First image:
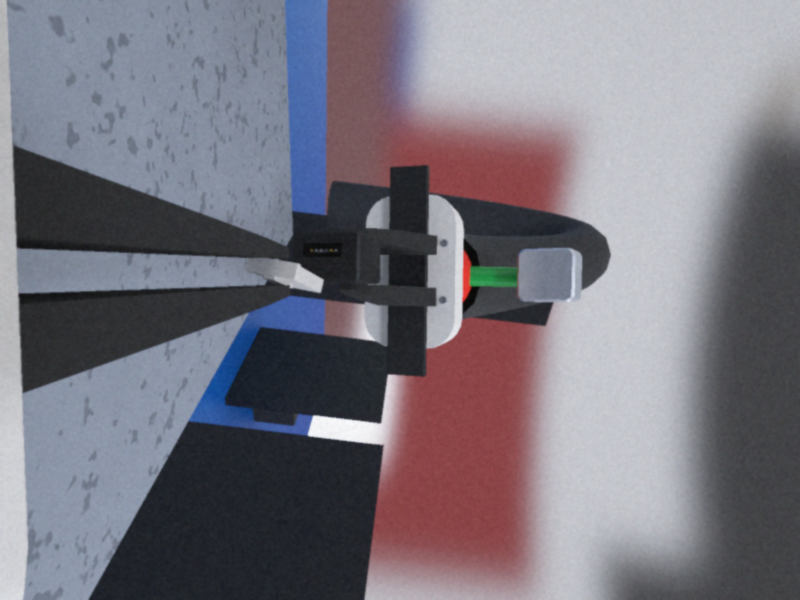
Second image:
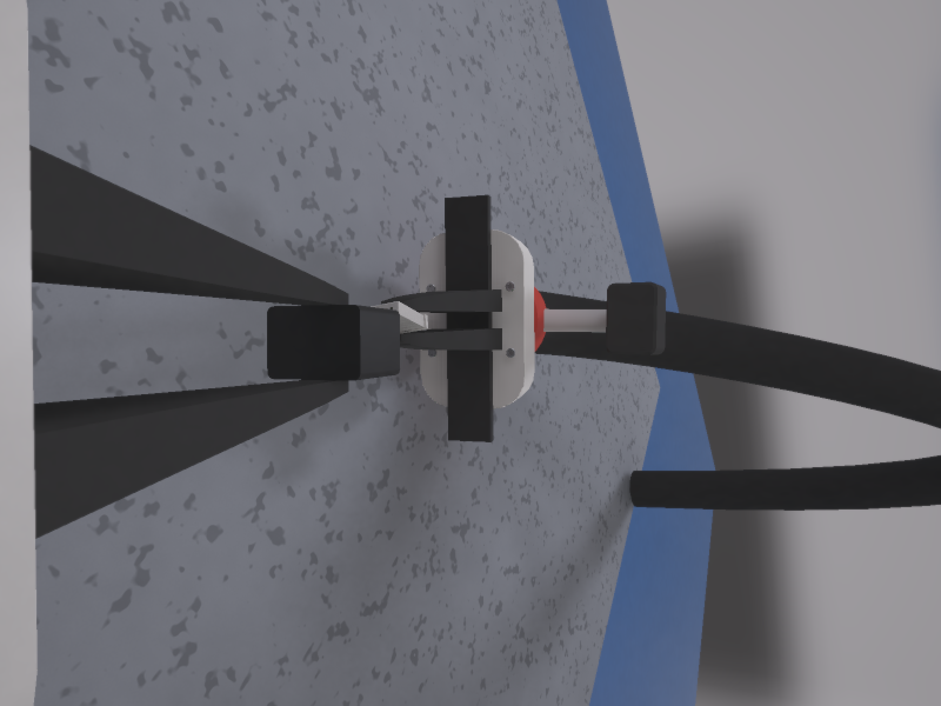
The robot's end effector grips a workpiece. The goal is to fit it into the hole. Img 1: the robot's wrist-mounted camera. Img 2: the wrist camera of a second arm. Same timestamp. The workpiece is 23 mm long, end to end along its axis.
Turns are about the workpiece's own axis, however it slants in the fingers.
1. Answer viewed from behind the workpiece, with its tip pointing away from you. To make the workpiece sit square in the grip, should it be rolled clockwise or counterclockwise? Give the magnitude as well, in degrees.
9.3° counterclockwise
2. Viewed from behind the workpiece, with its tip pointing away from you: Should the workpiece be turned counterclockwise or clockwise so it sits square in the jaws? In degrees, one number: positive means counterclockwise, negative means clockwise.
9.3
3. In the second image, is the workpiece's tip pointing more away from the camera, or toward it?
toward
